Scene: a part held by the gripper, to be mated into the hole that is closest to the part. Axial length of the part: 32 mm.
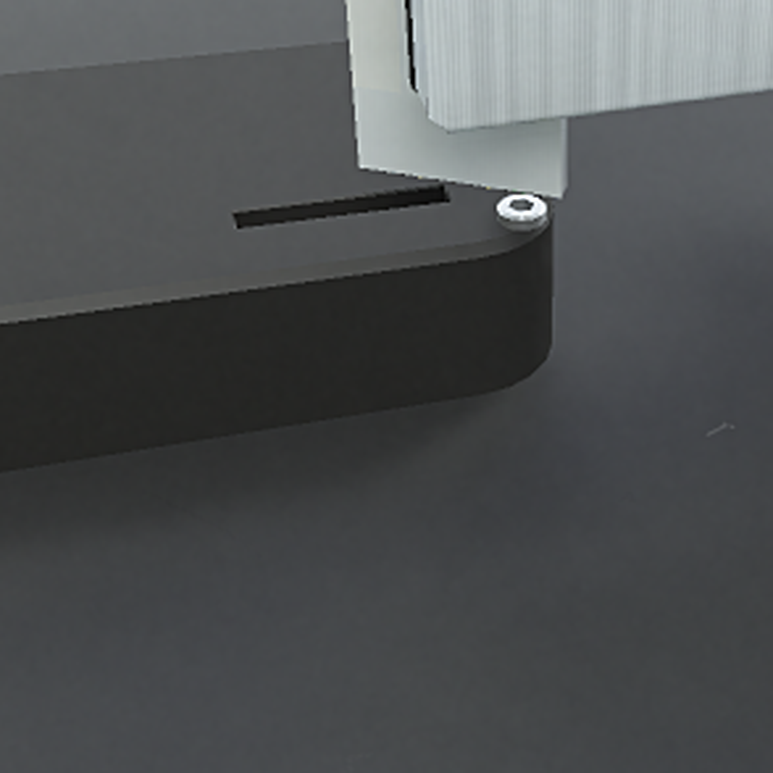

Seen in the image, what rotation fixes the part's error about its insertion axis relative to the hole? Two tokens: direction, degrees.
anticlockwise 31
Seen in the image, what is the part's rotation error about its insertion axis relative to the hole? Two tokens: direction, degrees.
clockwise 31
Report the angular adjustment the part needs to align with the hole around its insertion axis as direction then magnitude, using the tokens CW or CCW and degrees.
CCW 31
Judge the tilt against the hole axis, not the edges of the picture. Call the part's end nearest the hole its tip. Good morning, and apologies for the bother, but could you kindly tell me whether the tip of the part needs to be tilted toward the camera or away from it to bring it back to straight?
Toward
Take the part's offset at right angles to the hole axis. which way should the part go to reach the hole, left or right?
left
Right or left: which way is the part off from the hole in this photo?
It's off to the right.
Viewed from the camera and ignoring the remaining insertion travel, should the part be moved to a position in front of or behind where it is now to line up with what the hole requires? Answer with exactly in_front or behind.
behind
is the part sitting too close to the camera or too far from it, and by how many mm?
too close to the camera, 12.6 mm
